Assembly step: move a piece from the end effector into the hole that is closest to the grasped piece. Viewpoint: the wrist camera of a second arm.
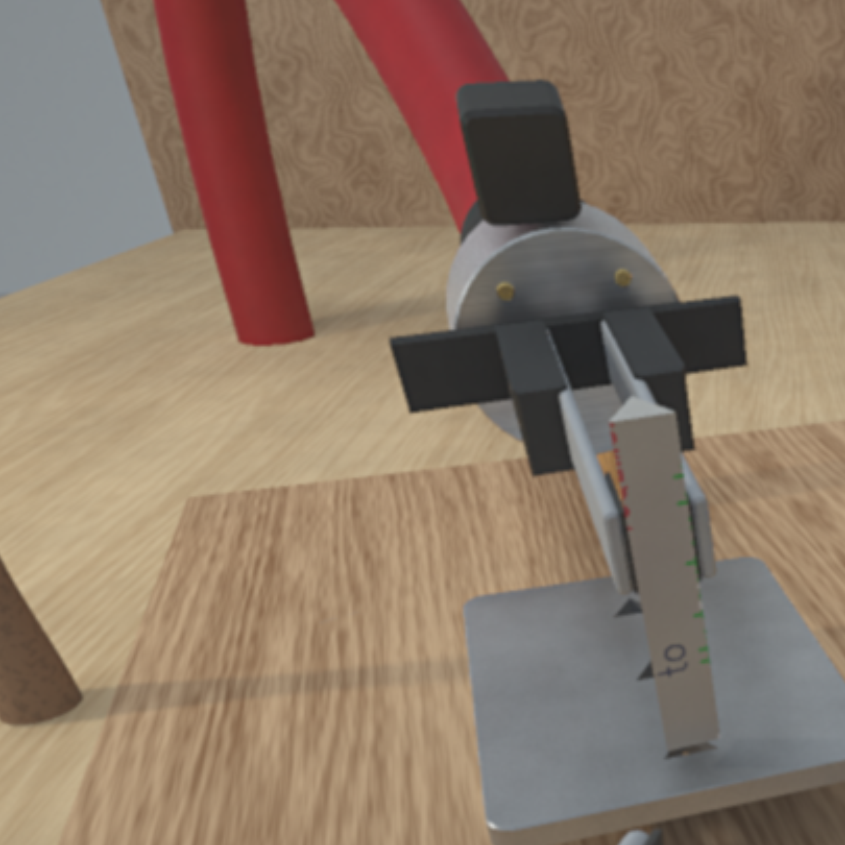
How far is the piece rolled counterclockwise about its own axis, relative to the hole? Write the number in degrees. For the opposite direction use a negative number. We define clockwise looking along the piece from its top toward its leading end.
0
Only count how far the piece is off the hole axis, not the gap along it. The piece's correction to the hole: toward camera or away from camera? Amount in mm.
Away from camera, 4.6 mm.
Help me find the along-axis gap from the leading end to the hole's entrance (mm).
5.9
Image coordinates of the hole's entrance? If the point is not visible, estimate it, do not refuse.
(688, 745)
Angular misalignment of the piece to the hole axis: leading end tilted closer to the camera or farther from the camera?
farther
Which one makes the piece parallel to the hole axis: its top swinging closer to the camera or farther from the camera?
farther
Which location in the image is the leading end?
(690, 735)
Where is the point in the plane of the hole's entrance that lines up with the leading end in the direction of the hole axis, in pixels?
(693, 754)
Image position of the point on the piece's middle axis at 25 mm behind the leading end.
(677, 654)
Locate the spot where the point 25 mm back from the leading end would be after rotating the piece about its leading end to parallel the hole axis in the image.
(681, 648)
